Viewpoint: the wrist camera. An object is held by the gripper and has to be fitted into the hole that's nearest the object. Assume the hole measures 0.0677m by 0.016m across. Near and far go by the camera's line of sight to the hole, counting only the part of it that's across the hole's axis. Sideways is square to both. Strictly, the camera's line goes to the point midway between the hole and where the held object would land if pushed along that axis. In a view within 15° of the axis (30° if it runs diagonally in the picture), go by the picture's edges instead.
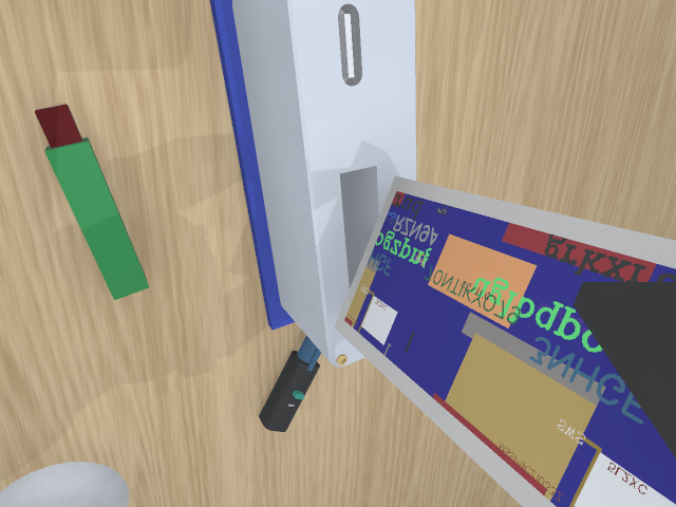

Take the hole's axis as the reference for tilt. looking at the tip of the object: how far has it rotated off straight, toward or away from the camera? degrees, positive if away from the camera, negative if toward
+3°

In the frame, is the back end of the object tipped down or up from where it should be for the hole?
up

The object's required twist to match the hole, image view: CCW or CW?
CCW

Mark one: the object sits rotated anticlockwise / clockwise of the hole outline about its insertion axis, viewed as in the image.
clockwise

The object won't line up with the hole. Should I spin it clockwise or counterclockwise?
Spin it 31° counterclockwise.

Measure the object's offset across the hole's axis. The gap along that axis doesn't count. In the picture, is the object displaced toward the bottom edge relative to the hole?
No

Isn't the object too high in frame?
Yes

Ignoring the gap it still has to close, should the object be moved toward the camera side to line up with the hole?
No

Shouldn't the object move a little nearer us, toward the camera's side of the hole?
No

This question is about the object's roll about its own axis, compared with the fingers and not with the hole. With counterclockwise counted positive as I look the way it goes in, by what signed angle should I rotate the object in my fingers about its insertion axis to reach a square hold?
32°
